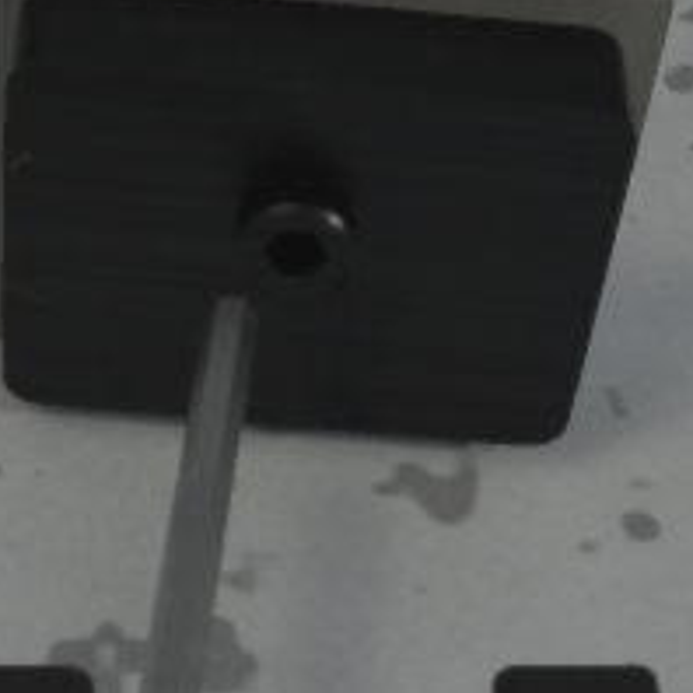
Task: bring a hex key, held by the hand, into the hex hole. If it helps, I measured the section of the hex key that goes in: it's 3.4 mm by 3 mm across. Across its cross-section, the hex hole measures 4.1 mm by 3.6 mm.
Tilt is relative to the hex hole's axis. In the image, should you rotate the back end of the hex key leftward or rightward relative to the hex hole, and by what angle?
Rightward, 3.9°
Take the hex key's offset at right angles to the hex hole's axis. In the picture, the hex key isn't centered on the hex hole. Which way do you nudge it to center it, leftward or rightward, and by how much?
Rightward, 4.0 mm
